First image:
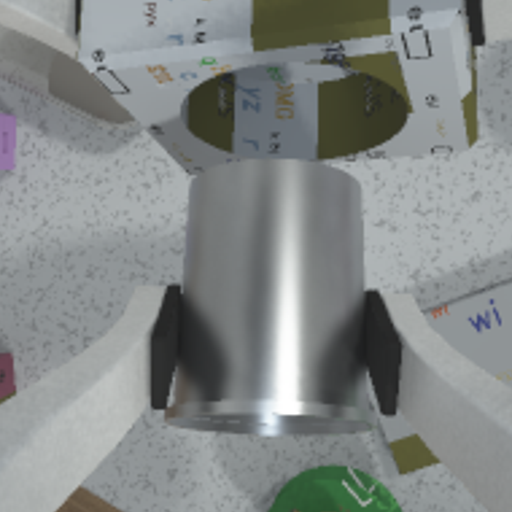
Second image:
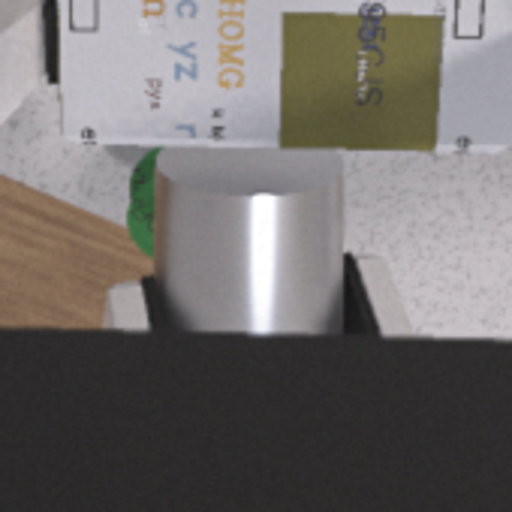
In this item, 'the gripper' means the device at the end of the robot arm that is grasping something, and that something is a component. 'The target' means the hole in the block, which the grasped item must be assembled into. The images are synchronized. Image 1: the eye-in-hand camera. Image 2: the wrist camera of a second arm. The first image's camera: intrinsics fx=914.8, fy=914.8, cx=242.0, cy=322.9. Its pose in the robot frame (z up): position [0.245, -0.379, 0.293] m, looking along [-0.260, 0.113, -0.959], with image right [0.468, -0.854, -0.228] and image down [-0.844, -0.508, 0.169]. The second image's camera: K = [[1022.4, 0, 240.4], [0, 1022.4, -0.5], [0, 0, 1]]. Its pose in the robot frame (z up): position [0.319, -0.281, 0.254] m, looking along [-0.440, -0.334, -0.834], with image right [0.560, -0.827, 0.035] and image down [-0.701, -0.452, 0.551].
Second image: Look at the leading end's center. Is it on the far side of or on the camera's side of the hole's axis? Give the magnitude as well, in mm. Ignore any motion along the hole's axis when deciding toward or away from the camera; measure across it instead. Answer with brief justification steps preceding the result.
The second image: leading end at (250, 160), hole at (277, 96)
The first image: leading end at (275, 191), hole at (293, 117)
Let g be the gap along the axis, d the offset away from the second image's camera, and s the offset to the right in the second image
s ≈ -4.3 mm
In the second image it looks 10.9 mm out along the axis: 0.96 g - 0.29 d = 10.9
In the first image it looks 13.4 mm out along the axis: 0.91 g + 0.41 d - 0.11 s = 13.4
Solving: g = 12.5 mm, d = 3.8 mm
=> 3.8 mm to the far side
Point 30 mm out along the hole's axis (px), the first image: (290, 276)
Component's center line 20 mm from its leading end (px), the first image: (272, 296)
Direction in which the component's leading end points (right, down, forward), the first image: [0.03, -0.98, 0.21]
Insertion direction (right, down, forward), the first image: [0.03, -0.98, 0.21]
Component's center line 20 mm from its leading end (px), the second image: (248, 269)
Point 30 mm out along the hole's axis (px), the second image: (273, 266)
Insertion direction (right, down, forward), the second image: [0.02, -0.98, -0.20]
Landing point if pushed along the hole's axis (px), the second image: (251, 89)
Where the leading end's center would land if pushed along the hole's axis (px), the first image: (276, 128)
